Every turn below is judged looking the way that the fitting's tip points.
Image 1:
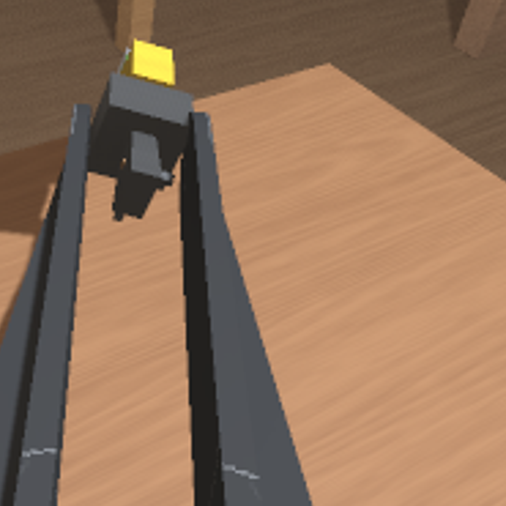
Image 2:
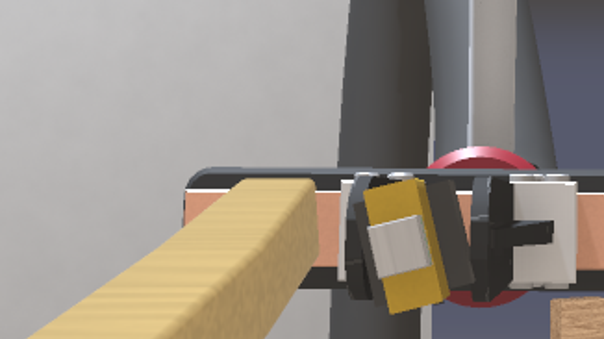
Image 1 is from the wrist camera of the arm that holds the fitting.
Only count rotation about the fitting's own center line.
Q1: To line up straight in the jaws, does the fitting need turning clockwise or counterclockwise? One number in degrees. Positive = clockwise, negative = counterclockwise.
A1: -14

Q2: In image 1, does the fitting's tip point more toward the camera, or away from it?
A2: away

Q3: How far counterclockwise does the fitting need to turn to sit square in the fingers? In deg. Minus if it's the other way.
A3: 14
